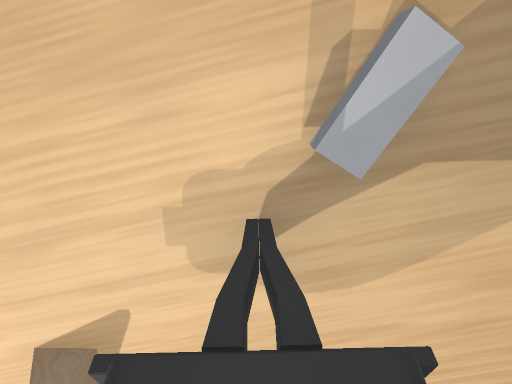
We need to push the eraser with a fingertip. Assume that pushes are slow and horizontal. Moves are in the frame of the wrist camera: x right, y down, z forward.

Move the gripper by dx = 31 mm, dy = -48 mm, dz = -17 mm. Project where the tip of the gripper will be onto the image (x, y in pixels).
[331, 126]

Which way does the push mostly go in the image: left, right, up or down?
up

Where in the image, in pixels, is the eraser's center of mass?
[378, 100]

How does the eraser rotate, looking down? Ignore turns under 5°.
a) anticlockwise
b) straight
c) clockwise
c
